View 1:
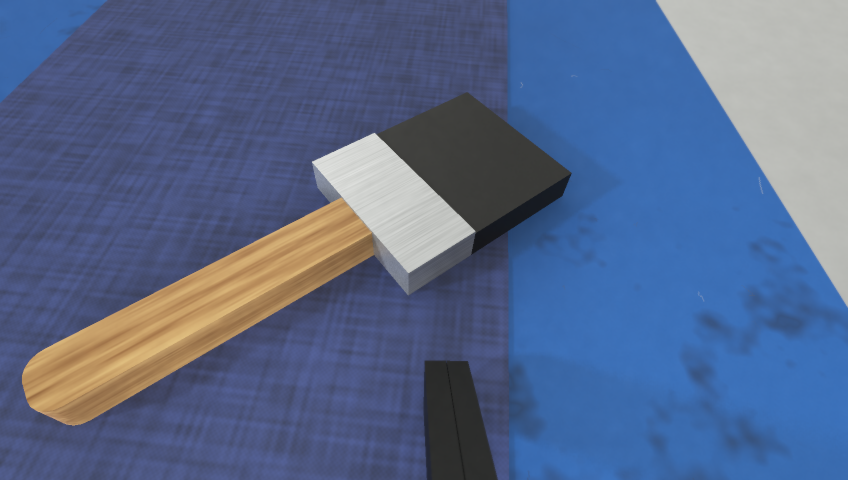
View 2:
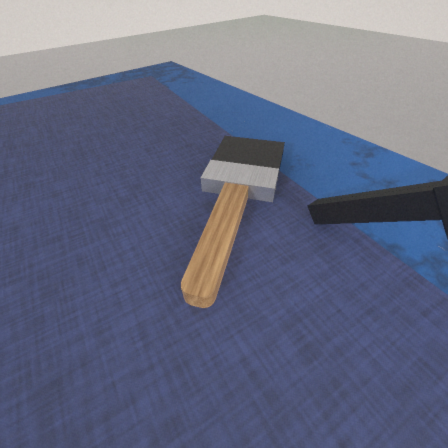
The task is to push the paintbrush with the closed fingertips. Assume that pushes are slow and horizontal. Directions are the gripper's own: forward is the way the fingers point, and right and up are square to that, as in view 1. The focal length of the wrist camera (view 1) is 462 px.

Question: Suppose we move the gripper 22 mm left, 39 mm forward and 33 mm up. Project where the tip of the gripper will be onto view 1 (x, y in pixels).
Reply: (371, 229)

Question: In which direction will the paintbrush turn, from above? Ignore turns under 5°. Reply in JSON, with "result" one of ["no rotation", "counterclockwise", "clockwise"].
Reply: {"result": "no rotation"}
